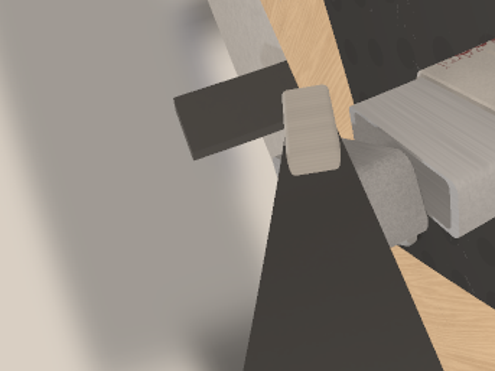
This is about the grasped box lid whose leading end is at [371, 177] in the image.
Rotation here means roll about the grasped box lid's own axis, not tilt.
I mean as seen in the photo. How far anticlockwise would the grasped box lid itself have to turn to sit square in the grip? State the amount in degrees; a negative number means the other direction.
-28

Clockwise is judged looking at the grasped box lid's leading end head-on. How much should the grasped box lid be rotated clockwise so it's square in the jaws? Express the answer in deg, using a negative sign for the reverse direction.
-28

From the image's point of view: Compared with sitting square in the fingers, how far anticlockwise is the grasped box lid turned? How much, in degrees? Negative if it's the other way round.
+28

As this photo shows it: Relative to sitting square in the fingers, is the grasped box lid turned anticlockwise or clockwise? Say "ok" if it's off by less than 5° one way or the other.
anticlockwise
